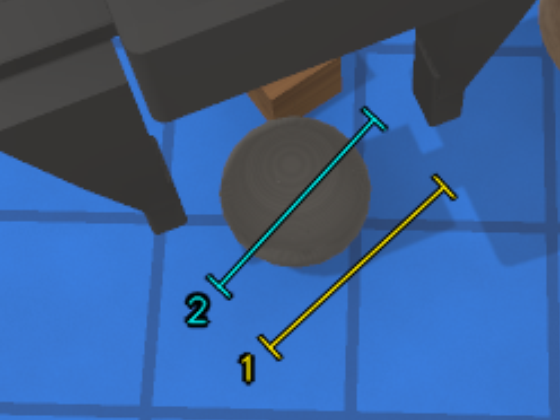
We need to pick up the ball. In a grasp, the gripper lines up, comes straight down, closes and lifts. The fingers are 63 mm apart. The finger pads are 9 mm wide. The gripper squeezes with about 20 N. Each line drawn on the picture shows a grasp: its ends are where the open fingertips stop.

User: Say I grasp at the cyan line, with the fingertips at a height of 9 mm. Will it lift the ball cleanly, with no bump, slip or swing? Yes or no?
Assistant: Yes
